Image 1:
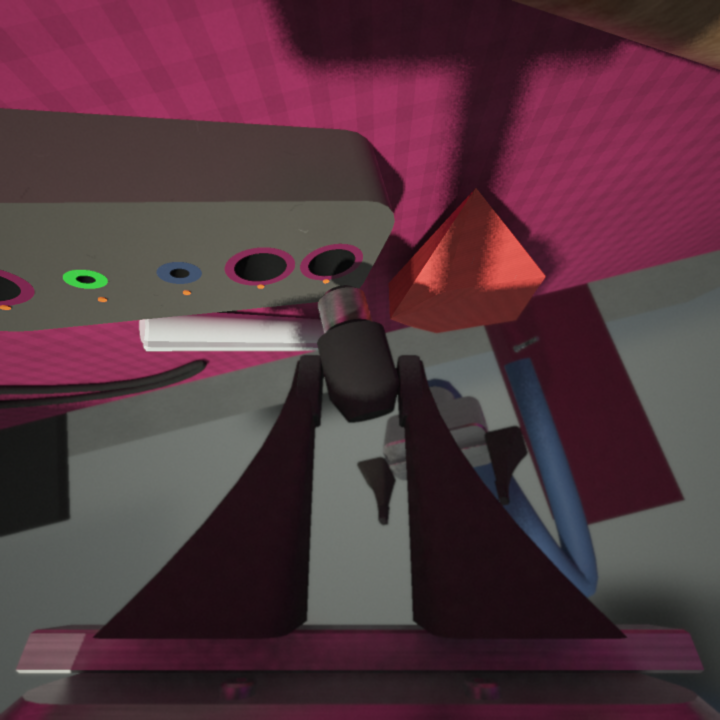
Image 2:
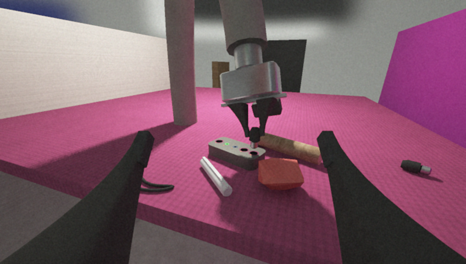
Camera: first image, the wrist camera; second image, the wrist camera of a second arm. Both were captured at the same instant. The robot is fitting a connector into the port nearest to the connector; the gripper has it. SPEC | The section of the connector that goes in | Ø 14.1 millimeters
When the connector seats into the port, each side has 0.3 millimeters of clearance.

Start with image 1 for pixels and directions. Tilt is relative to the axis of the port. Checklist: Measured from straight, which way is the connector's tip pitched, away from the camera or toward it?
The tip is pitched 3° away from the camera.
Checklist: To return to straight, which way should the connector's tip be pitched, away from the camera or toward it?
The tip should be pitched 3° toward the camera.
